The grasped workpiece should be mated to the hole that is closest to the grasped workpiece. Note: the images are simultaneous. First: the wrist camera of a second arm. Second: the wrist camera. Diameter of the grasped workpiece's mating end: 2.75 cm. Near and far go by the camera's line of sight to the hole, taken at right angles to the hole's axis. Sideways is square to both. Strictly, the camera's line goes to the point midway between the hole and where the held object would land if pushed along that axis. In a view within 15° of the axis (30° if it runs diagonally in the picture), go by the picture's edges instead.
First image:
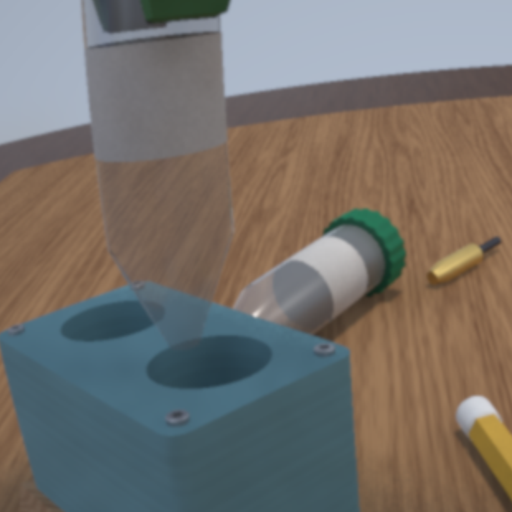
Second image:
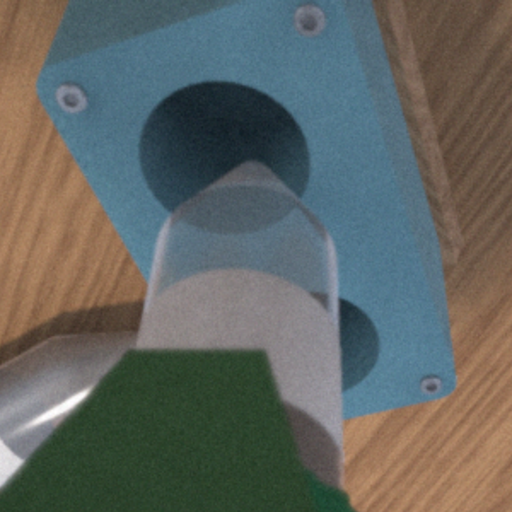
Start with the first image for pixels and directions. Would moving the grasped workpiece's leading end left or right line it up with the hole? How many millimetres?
right, 5.0 mm
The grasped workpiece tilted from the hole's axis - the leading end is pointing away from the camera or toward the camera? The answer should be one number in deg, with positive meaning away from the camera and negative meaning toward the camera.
2
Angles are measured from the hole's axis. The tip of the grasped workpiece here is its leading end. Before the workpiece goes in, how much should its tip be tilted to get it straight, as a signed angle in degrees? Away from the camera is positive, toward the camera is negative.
-2°
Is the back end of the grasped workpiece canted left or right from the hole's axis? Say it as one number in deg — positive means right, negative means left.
0
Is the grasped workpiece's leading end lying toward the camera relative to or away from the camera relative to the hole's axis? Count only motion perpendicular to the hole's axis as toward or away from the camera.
toward
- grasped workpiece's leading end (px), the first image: (184, 343)
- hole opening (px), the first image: (208, 360)
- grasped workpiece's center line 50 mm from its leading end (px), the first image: (158, 120)
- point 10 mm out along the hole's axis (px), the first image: (203, 319)
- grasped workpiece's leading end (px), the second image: (253, 179)
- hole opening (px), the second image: (225, 163)
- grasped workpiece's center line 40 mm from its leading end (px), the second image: (241, 331)
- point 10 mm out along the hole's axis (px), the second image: (220, 196)
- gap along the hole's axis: 5.5 mm
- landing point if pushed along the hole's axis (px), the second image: (255, 161)
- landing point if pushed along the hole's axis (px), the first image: (187, 366)
